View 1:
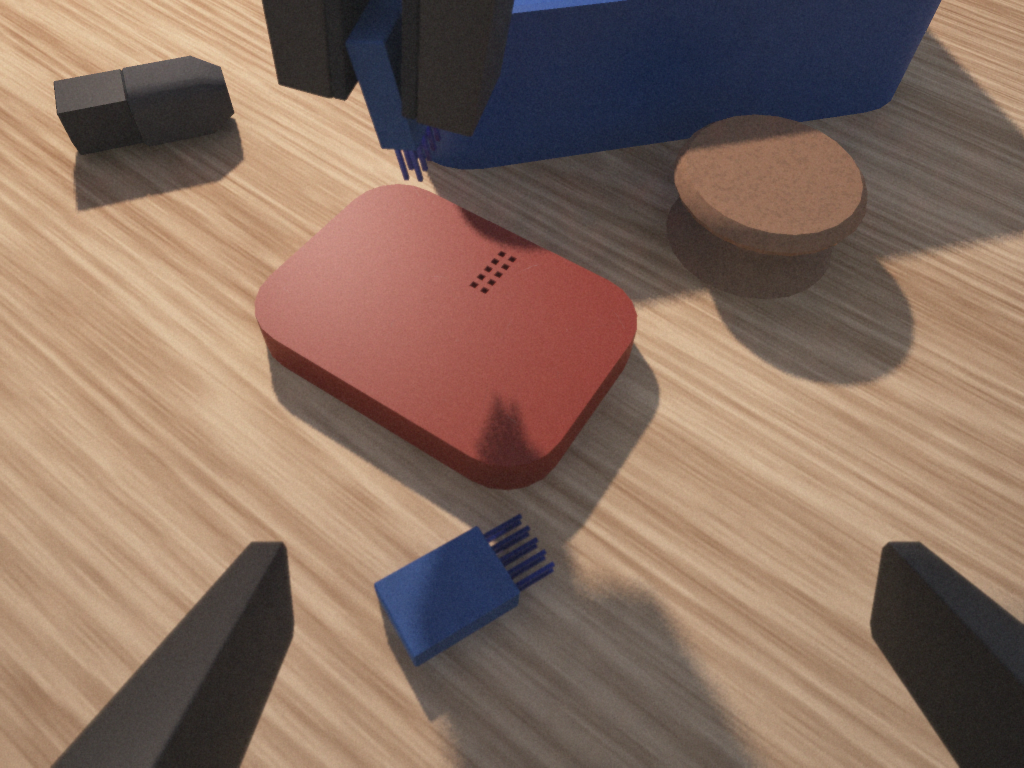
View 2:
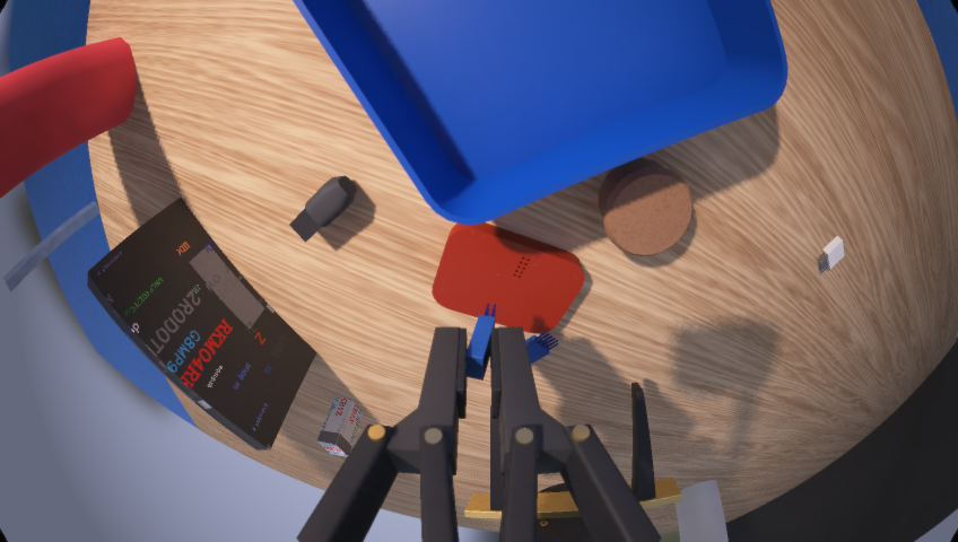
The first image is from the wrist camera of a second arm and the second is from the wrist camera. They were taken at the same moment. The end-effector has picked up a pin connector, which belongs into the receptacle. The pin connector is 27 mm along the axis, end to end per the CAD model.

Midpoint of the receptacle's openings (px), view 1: (493, 271)
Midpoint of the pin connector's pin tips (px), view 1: (423, 159)
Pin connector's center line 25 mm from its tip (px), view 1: (384, 27)
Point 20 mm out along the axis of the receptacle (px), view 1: (495, 198)
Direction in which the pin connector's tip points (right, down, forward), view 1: [0.13, 0.54, 0.83]
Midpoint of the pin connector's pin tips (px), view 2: (491, 313)
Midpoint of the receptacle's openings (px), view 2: (521, 268)
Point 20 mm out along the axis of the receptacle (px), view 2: (522, 295)
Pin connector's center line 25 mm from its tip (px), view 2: (476, 363)
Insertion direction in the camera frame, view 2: [0.08, -0.58, 0.81]
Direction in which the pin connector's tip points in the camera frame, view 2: [0.24, -0.61, 0.76]
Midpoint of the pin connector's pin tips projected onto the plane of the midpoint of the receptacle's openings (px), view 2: (494, 272)
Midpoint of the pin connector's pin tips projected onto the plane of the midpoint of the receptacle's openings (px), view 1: (431, 269)
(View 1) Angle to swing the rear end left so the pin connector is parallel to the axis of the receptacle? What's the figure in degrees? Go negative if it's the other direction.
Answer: -10
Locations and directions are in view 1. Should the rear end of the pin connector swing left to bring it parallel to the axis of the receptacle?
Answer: No
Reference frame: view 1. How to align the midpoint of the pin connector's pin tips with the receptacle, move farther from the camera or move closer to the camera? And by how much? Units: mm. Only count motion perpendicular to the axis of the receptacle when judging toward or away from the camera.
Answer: Closer, 0.9 mm
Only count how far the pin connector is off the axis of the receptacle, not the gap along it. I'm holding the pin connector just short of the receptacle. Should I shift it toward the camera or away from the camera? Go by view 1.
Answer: I should shift it toward the camera.
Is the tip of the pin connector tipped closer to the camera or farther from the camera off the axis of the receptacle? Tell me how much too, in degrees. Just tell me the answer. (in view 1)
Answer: 0°
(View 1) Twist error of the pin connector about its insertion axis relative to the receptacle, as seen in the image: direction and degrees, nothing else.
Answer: counterclockwise 18°
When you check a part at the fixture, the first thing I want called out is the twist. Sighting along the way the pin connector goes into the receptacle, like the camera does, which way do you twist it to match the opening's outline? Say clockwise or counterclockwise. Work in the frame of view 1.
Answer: clockwise
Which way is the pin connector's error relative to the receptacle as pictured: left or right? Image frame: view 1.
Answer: Left
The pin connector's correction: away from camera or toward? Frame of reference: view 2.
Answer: Toward the camera.
